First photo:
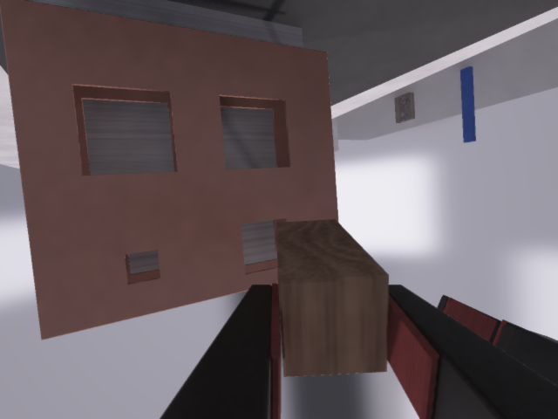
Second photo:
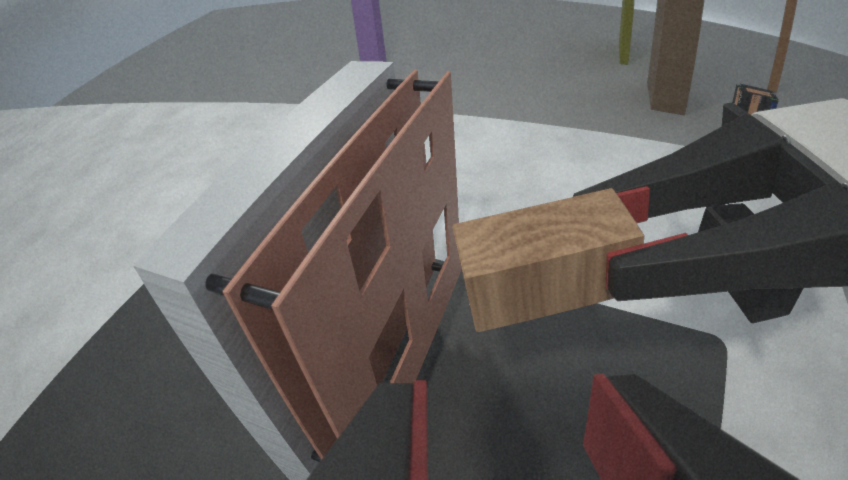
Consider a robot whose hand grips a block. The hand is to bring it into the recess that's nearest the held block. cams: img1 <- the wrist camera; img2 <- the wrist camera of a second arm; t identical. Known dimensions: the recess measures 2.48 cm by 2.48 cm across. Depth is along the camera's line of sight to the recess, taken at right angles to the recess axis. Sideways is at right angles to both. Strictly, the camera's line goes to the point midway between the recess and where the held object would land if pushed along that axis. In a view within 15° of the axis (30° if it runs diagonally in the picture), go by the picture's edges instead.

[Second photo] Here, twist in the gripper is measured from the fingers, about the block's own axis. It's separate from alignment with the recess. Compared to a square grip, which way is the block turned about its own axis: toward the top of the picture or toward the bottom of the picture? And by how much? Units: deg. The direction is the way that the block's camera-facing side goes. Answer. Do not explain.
down, 3°
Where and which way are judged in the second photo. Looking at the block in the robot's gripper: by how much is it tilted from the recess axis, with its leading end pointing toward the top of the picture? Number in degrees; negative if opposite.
-23
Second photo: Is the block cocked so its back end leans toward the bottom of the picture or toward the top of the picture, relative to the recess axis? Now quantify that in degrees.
up, 23°
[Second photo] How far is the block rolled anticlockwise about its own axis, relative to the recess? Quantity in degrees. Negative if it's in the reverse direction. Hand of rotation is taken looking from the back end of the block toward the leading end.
0
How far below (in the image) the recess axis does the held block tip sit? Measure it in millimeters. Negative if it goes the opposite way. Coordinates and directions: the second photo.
5.3
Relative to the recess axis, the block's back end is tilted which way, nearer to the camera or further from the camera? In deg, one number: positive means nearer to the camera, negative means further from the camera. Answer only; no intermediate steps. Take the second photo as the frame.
-13
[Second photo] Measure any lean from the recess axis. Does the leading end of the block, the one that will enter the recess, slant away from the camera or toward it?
toward
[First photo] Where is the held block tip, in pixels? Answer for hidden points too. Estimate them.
(306, 248)
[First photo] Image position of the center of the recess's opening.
(266, 245)
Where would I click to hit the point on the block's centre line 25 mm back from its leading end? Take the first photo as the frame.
(316, 275)
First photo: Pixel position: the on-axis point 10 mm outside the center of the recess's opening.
(274, 248)
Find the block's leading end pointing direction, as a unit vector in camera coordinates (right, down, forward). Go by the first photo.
[0.00, -0.17, 0.99]
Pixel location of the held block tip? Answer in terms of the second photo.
(463, 278)
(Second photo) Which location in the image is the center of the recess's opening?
(370, 243)
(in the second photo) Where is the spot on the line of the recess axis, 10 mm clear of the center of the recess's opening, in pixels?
(399, 248)
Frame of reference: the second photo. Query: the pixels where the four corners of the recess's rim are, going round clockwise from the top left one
(380, 189), (390, 246), (361, 297), (346, 239)
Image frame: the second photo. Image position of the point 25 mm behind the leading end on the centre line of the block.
(545, 259)
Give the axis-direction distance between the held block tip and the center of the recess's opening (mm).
31.9 mm
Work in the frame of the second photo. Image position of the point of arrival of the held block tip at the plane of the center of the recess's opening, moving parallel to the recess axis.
(366, 259)
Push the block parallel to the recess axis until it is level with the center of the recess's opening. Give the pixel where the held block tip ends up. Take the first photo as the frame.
(274, 238)
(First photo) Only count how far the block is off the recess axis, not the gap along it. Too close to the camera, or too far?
Too far.
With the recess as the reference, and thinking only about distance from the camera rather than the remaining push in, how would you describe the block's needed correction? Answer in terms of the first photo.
Closer to the camera
